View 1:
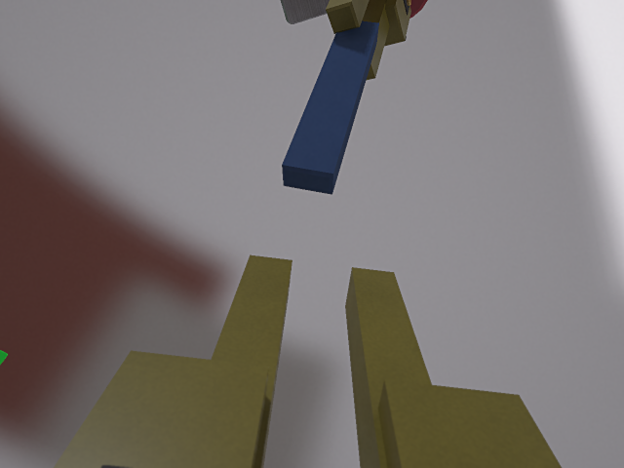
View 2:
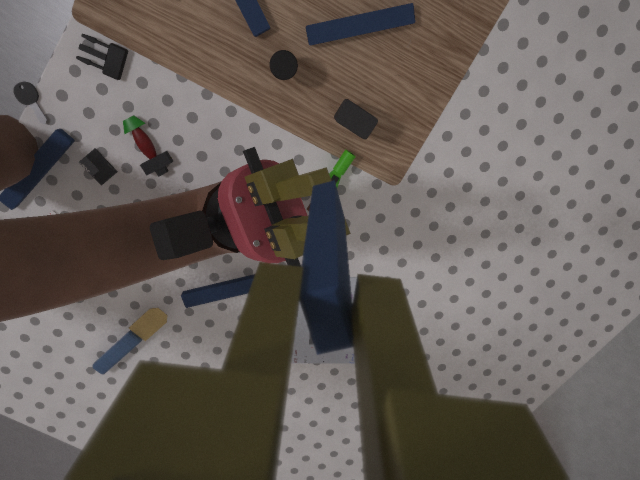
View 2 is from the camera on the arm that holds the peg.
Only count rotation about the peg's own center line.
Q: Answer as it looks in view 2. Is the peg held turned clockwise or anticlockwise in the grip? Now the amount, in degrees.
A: 22 degrees anticlockwise
